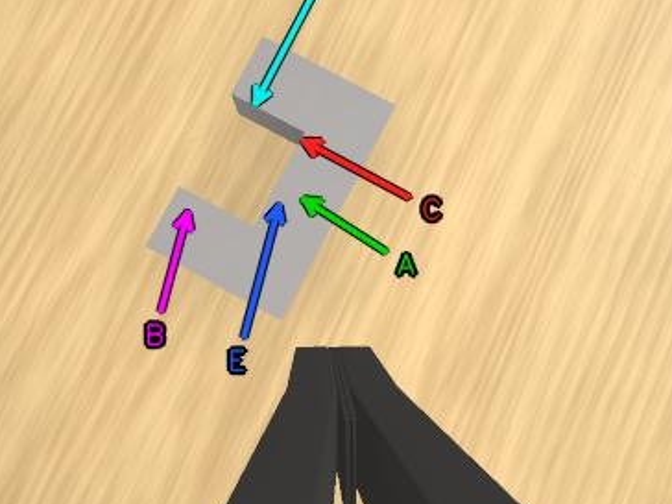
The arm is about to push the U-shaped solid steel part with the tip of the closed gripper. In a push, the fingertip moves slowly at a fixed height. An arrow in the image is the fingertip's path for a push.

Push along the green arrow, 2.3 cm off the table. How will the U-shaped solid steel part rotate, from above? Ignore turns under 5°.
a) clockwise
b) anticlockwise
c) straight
c
